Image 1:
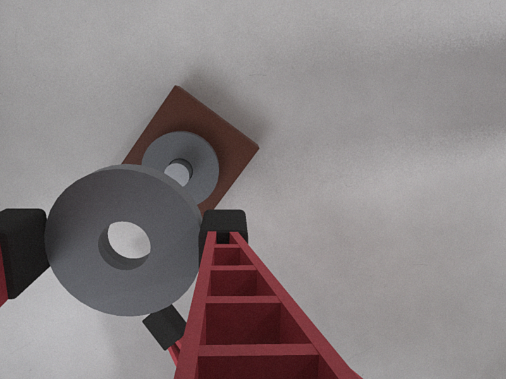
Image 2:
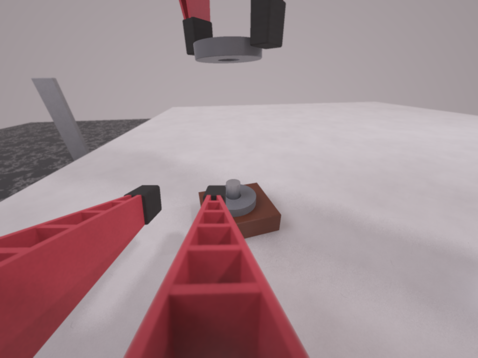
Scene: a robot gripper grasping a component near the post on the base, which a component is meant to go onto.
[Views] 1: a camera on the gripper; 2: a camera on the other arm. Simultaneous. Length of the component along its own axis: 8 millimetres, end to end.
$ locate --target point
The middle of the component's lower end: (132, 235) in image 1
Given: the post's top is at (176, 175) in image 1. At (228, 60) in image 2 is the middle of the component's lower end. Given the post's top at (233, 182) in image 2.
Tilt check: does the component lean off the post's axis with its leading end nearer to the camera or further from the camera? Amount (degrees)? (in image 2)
1° nearer
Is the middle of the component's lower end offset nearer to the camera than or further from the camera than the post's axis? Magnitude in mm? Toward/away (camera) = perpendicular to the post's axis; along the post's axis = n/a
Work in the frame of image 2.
0.0 mm
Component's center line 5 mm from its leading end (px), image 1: (127, 242)
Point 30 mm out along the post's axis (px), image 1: (166, 189)
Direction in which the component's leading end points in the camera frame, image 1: [-0.03, -0.24, 0.97]
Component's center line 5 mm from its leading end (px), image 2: (228, 49)
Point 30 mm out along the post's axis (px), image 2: (231, 148)
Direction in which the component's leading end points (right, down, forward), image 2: [0.03, 0.87, 0.48]
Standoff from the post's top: 85.2 mm
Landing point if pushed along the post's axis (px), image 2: (233, 182)
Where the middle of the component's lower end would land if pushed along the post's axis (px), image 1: (176, 175)
